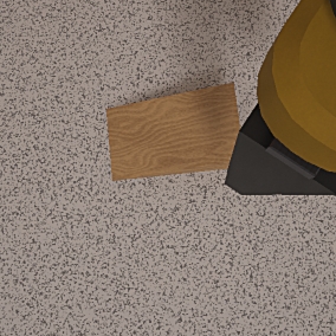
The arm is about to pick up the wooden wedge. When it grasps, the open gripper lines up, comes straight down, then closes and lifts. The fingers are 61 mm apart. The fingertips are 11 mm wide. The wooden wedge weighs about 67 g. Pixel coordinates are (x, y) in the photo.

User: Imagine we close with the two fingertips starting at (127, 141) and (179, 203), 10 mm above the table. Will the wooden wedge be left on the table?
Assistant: Yes.
